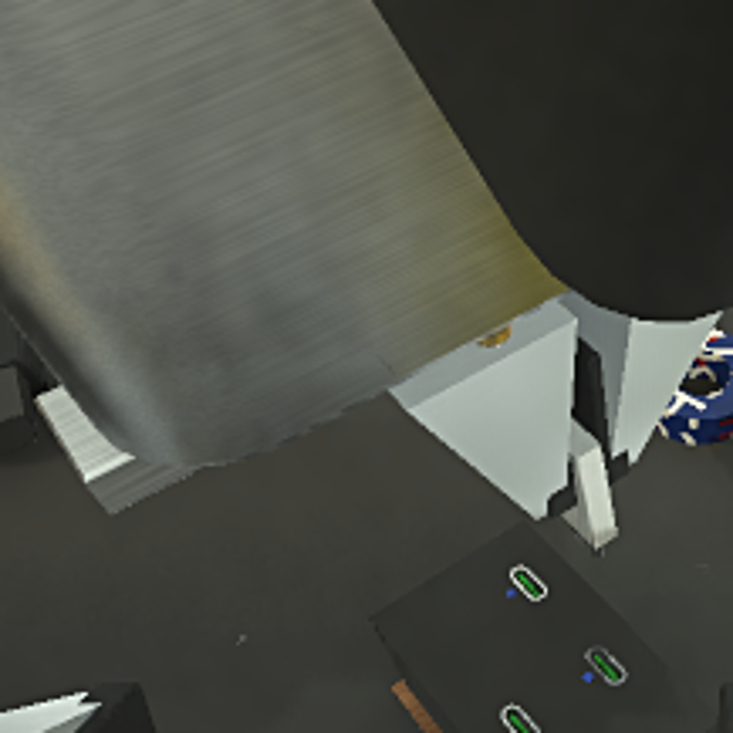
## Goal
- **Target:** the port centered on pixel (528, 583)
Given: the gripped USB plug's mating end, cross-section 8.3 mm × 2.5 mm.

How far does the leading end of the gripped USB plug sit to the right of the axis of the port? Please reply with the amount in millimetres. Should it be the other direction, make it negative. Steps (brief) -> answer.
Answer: Tip at [589, 545], port at [528, 583]
Gap along the axis ≈ 8.7 mm
Pushed straight in, it lands at [593, 572]
Its miss has a component of 66.2 px to the right
Scale that way ≈ 4.88 px/mm
Offset = 66.2 / 4.88 = 13.6 mm
So: 13.6
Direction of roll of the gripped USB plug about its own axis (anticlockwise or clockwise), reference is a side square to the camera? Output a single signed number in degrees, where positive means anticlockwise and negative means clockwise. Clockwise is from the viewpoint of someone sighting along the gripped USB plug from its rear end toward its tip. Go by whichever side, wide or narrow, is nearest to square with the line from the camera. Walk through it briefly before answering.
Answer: Across its tip, its midline runs from [584, 548] to [594, 541]
Square to the camera, that would run from [583, 546] to [595, 543]
So it's rolled about 26° anticlockwise
So: 26
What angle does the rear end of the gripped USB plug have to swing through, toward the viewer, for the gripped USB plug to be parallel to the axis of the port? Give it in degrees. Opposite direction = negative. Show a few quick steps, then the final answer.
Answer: Tip at [589, 545]
10 mm back along its center line: [582, 510]
If it were straight, that would be at [584, 510]
The difference has a component of 0.8 px away from the viewer
At about 4.1 px/mm, that's 0.8 / 4.1 = 0.2 mm
Its rear end leans asin(0.2 / 10) = 1° that way, so its tip points toward the viewer
So: 1
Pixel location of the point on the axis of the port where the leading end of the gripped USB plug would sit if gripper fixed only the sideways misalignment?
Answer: [521, 556]
